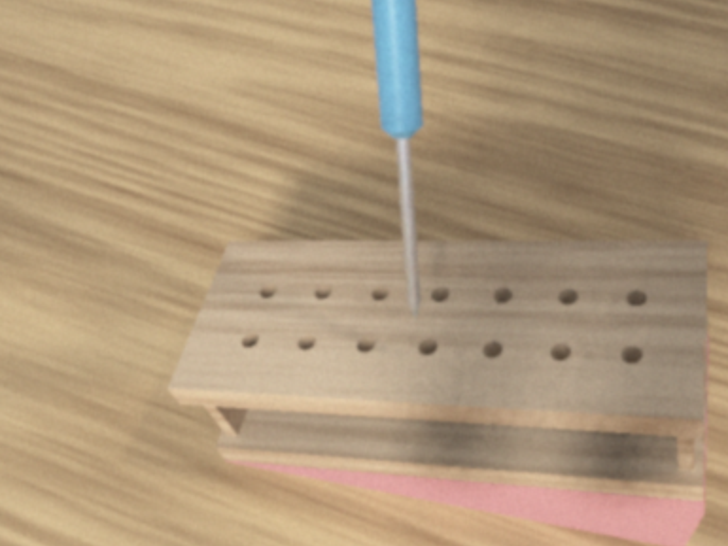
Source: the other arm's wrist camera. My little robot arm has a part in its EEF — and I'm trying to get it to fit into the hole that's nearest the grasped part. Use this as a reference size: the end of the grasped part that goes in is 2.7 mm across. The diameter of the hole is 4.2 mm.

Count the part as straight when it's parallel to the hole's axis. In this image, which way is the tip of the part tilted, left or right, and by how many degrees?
Left, 16 degrees
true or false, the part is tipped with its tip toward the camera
true
